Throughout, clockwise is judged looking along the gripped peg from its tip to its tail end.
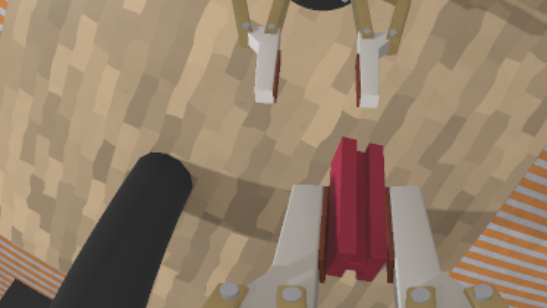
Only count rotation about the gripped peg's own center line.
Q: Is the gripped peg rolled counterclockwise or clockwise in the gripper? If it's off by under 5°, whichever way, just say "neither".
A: counterclockwise
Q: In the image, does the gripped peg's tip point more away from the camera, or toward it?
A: away
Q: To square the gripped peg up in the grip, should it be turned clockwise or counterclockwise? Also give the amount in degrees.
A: 17° clockwise
